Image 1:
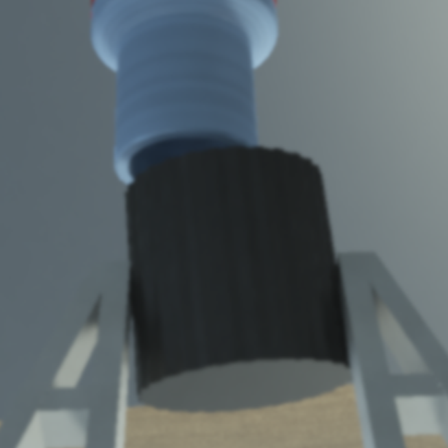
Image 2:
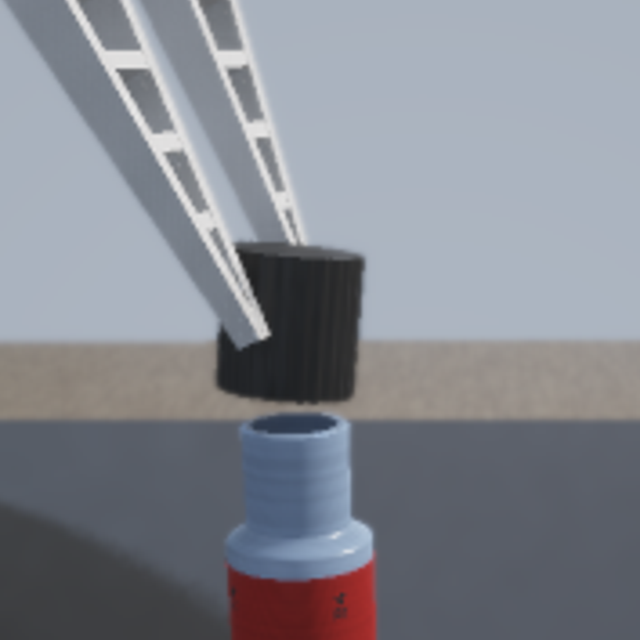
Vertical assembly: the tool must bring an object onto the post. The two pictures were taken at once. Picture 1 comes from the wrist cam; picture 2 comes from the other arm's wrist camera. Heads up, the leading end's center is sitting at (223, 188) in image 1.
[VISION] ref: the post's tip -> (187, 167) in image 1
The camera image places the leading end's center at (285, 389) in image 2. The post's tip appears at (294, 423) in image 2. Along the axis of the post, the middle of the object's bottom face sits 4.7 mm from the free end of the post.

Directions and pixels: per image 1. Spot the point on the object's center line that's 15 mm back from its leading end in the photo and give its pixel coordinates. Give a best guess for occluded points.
(237, 310)
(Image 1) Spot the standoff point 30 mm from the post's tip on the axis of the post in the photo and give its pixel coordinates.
(192, 410)
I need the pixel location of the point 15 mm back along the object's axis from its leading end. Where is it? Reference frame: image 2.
(290, 301)
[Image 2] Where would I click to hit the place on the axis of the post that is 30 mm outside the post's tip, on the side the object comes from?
(286, 243)
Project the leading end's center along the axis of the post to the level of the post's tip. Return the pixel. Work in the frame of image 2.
(286, 416)
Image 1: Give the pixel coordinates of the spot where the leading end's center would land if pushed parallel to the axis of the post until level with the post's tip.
(222, 153)
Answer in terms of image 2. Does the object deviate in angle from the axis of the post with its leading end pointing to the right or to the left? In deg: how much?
6° left
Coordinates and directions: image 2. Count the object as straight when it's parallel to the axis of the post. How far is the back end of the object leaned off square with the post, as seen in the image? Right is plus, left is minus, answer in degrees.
6°
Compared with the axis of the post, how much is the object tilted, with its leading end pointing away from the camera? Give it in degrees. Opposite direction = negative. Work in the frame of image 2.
-1
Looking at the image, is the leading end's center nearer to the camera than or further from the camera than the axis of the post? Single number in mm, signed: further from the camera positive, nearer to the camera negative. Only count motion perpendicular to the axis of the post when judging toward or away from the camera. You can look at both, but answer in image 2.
+5.3
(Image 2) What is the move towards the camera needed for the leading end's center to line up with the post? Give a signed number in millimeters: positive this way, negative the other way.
+5.3
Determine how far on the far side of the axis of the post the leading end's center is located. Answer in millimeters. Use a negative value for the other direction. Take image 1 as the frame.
-3.2
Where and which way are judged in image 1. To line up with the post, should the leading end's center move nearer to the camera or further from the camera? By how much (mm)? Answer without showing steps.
3.2 mm further
